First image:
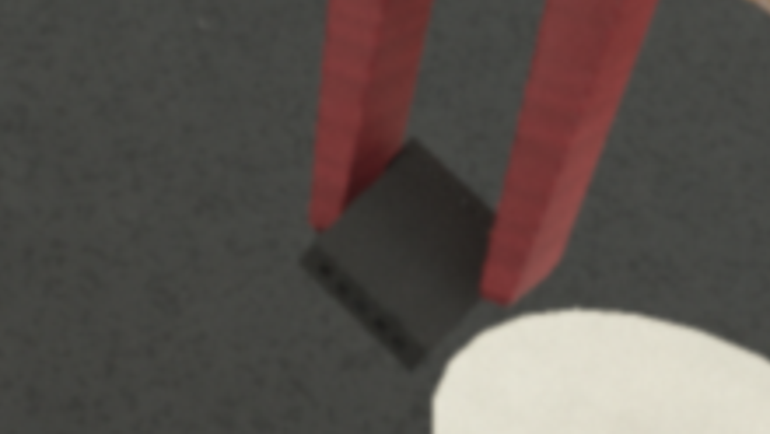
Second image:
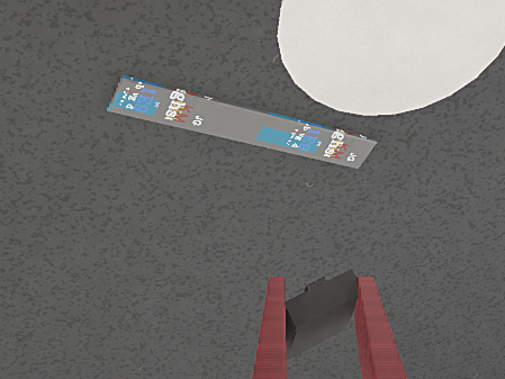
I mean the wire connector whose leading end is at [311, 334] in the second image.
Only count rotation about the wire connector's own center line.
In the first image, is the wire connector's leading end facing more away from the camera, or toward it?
Toward

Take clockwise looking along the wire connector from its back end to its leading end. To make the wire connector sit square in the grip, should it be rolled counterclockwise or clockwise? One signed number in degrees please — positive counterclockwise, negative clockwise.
-28
